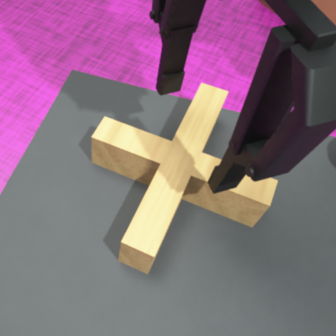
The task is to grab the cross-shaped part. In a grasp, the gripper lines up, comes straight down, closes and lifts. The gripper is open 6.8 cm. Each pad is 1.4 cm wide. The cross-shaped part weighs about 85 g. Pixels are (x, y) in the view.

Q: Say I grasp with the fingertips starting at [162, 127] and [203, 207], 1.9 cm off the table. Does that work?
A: Yes
